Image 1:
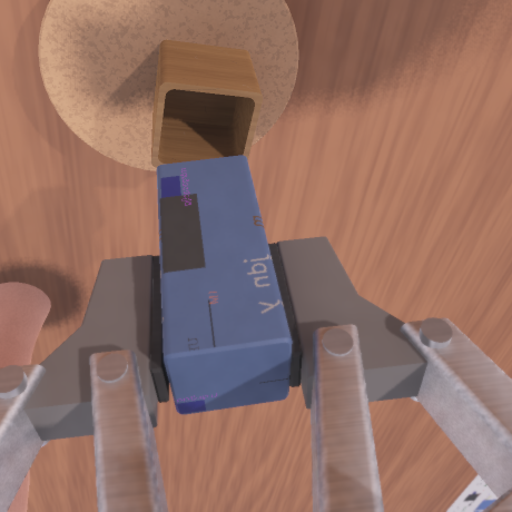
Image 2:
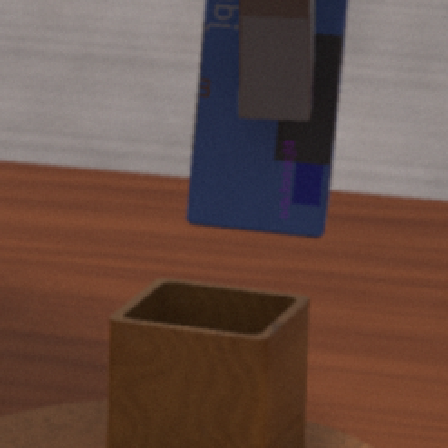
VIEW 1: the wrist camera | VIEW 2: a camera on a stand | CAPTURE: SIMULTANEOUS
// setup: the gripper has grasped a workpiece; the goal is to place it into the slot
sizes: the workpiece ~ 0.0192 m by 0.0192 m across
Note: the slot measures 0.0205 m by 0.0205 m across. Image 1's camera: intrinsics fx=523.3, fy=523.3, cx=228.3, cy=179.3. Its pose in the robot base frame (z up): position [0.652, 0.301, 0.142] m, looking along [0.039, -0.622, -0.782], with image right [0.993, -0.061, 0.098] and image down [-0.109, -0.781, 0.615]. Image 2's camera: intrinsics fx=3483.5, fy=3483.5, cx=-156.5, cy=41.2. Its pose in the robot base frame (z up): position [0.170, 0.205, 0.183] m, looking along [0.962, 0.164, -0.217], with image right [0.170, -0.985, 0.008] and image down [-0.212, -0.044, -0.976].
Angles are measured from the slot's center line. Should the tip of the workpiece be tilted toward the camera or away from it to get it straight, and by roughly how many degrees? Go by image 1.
Away from the camera, 3.1°
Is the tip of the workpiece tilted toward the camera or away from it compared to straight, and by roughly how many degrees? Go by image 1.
Toward the camera, 3.1°
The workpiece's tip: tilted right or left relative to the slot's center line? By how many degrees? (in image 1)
1.5 degrees left
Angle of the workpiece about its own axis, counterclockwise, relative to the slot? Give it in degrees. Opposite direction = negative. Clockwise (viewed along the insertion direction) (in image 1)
13.4
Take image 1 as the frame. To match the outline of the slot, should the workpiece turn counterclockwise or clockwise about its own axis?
clockwise
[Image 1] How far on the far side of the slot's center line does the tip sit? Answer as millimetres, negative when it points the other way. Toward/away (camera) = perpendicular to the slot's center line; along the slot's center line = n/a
6.4
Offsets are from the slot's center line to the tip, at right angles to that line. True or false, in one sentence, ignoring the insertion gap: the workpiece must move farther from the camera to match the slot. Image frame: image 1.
False, it must not move farther from the camera.
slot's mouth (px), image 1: (205, 131)
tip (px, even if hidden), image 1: (205, 191)
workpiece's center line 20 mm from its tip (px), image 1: (214, 261)
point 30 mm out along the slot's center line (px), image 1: (215, 217)
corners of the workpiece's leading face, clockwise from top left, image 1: (158, 165), (244, 155), (246, 215), (169, 225)
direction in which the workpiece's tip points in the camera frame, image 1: [-0.13, -0.65, 0.75]
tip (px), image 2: (257, 216)
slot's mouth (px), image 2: (210, 307)
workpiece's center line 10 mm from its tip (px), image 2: (264, 147)
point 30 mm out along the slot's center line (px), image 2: (217, 104)
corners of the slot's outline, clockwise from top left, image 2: (119, 317), (165, 280), (300, 297), (258, 336)
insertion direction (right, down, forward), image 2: [-0.01, 0.98, 0.22]
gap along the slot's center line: 14.4 mm
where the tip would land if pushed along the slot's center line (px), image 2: (254, 313)
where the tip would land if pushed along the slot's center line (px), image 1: (201, 154)
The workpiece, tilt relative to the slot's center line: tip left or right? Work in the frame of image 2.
left
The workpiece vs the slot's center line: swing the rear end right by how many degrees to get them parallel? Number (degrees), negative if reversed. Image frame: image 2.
-3.2
